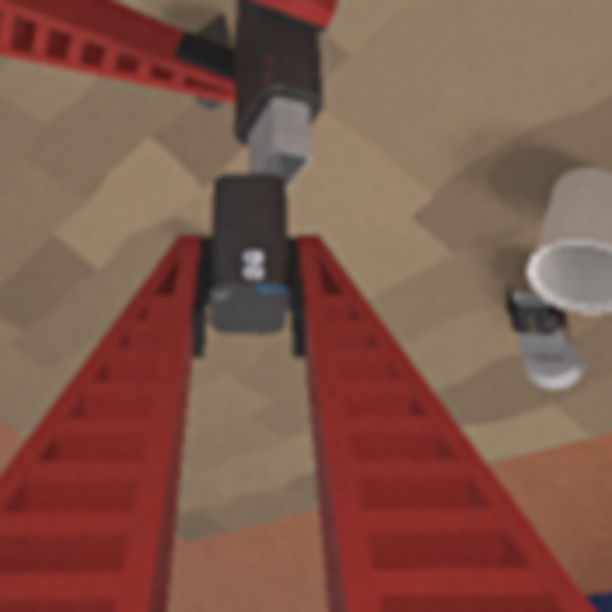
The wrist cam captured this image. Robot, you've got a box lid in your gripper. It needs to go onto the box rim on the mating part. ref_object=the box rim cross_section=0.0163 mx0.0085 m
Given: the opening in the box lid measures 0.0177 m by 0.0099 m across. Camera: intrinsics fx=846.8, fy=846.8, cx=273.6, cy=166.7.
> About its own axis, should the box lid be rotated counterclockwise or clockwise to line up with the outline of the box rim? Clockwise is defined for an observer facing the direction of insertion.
Clockwise
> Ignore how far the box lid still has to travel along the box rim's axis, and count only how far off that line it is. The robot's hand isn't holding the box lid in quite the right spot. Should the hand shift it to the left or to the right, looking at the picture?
It should shift it to the right.
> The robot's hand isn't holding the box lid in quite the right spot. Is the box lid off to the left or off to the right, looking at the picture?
It's off to the left.
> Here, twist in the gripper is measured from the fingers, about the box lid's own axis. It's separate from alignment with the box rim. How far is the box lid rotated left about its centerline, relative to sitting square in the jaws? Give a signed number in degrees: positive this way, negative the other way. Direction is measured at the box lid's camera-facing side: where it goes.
-1
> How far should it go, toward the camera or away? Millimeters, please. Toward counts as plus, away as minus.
-3.0 mm
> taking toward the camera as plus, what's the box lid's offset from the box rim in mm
+3.0 mm
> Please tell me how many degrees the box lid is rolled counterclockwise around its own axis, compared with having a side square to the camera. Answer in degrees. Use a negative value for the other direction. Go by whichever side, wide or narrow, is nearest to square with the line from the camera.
-1
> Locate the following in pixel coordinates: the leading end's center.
(249, 202)
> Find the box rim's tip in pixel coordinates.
(278, 173)
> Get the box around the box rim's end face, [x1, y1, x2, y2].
[245, 147, 313, 196]
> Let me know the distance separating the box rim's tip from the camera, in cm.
17.8 cm
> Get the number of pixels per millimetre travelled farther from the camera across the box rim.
2.6
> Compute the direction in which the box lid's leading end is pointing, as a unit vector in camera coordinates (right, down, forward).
[-0.01, -0.83, 0.56]
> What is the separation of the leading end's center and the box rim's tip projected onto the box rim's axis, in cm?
0.90 cm
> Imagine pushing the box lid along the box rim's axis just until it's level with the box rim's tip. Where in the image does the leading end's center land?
(249, 165)
